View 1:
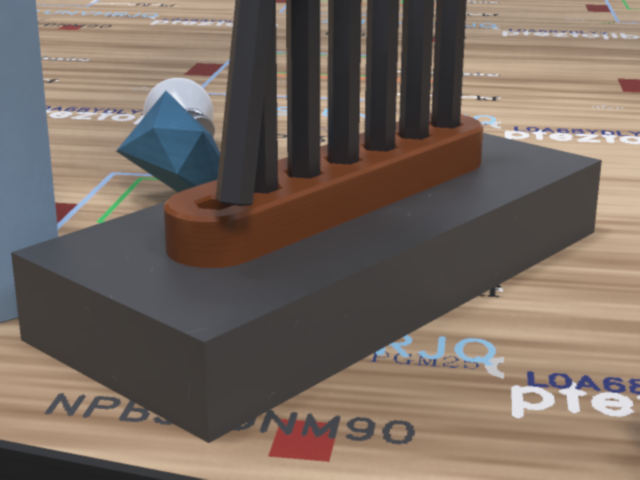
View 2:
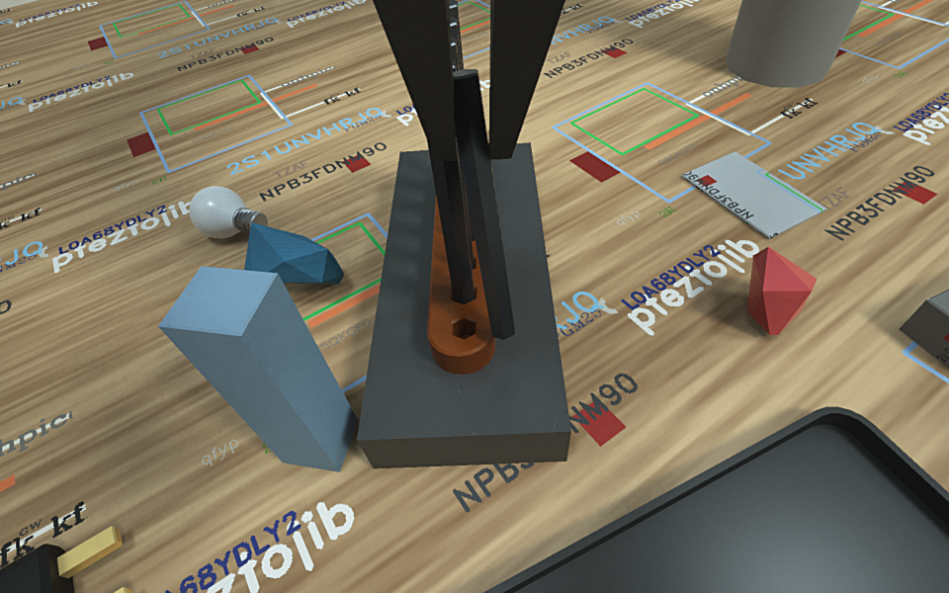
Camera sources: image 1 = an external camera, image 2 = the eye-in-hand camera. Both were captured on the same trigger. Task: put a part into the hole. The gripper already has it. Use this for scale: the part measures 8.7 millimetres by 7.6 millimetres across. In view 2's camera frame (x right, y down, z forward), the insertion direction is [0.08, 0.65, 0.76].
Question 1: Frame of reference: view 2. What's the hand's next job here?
Tilt the part's top 4 degrees right and 15 degrees to the near side, pivoting on its bottom. Move the part 13 mm left and 8 mm to the far side. Then push it straight in.
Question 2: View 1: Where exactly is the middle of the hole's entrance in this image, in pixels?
[215, 202]
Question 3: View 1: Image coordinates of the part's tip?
[233, 203]
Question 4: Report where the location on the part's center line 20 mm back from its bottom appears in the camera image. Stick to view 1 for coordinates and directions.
[242, 114]
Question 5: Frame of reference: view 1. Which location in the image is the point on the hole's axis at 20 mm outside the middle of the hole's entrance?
[212, 121]
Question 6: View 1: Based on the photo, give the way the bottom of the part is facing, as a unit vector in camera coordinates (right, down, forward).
[-0.11, 0.98, 0.14]
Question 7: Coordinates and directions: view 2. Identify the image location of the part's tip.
[503, 332]
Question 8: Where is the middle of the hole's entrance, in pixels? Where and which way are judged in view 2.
[463, 327]
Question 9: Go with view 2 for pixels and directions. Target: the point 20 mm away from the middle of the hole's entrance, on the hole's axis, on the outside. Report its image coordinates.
[457, 289]
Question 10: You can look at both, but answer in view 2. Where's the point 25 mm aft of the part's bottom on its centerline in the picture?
[493, 269]
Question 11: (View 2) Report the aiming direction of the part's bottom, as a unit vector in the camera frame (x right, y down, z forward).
[0.15, 0.81, 0.57]
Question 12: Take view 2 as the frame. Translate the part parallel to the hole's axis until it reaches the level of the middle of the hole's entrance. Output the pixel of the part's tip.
[504, 341]
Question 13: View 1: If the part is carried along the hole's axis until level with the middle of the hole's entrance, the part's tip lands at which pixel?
[234, 224]
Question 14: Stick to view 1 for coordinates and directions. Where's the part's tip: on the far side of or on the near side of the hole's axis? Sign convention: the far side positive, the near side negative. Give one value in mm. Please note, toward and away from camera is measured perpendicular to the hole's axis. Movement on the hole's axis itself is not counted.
-15
